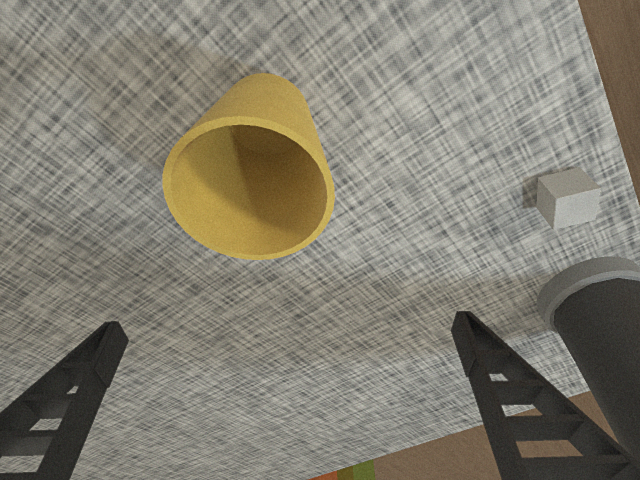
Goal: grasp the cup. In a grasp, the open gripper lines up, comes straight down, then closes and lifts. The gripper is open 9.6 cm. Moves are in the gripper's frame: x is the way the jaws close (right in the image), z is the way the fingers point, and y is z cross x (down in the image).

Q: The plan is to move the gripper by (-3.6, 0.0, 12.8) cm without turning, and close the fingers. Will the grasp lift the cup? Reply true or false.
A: false
